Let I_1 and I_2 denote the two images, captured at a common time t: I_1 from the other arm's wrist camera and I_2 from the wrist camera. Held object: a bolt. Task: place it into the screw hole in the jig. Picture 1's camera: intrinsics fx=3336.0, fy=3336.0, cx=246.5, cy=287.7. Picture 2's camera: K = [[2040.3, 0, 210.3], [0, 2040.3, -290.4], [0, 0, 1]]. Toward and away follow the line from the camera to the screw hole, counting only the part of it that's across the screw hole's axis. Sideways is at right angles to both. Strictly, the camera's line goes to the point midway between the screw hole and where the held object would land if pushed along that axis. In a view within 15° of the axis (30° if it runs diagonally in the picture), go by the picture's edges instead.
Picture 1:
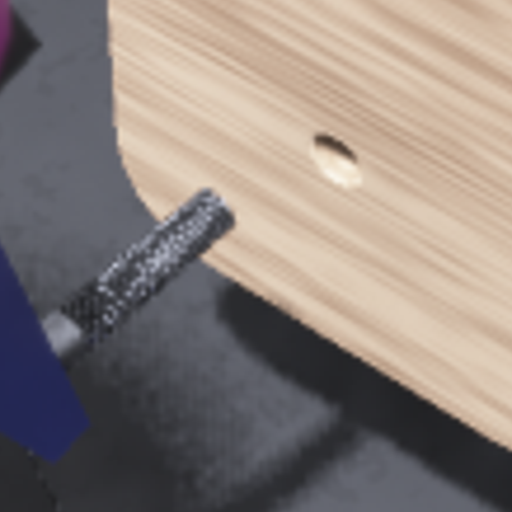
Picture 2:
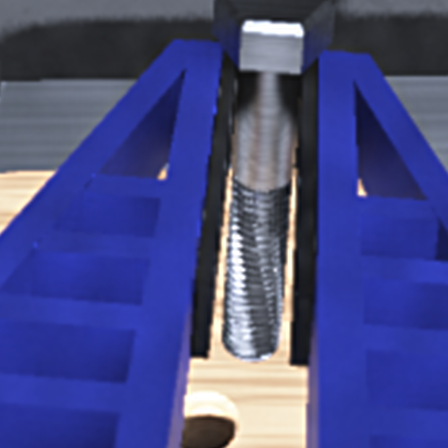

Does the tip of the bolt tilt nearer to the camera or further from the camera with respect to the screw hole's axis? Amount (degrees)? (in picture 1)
nearer, 9 deg
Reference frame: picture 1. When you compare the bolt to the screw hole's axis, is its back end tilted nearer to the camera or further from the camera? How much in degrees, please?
further, 9 deg
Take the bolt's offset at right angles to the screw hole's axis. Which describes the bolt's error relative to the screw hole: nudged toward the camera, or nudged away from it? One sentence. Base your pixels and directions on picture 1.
It's nudged away from the camera.
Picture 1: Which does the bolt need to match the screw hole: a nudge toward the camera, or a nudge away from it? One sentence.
It needs a nudge toward the camera.
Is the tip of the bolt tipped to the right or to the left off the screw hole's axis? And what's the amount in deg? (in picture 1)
right, 4 deg
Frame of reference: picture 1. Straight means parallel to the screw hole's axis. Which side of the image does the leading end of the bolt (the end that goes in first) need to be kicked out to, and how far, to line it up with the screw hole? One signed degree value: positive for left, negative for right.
4°
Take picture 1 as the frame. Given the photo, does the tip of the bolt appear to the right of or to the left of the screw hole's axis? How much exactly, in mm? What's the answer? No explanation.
left, 5 mm
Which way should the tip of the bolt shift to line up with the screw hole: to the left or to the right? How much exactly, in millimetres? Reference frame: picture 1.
right, 5 mm
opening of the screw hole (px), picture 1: (335, 159)
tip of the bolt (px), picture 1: (219, 206)
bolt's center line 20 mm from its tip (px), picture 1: (62, 339)
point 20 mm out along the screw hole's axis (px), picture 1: (203, 293)
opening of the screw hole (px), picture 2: (203, 423)
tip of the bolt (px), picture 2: (250, 341)
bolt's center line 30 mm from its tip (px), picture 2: (270, 57)
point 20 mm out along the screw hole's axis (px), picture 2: (177, 270)
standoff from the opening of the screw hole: 11 mm
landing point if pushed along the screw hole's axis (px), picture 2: (262, 424)
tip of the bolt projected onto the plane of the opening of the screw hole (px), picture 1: (292, 134)
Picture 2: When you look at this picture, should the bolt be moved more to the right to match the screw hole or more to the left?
left
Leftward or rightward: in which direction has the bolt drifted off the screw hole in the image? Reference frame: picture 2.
Rightward
